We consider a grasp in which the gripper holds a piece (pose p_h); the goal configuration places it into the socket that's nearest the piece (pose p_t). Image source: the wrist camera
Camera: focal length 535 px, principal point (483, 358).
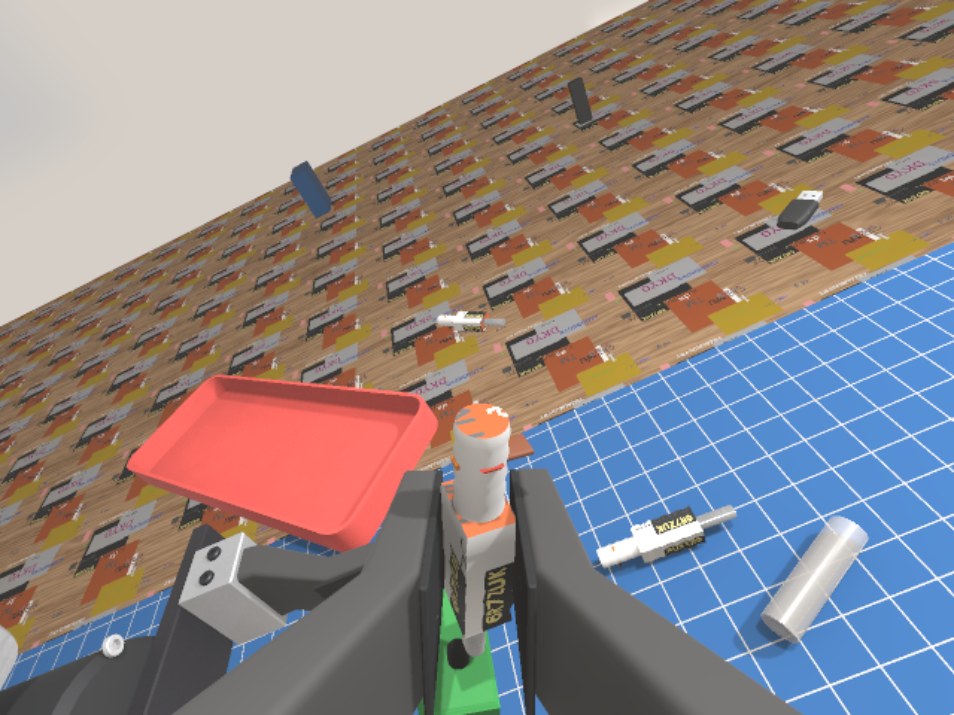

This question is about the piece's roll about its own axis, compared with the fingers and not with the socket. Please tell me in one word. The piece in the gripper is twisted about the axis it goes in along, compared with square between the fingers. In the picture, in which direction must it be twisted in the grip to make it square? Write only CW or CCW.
CW
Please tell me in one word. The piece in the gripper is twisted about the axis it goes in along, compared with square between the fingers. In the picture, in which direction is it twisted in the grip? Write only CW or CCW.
CCW
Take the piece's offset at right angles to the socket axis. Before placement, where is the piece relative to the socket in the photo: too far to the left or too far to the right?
It's too far to the right.
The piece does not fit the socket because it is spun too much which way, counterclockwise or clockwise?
counterclockwise
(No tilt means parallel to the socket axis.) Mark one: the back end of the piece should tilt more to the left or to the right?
left
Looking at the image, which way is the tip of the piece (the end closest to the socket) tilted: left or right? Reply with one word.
left
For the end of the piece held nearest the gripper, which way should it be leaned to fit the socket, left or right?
left
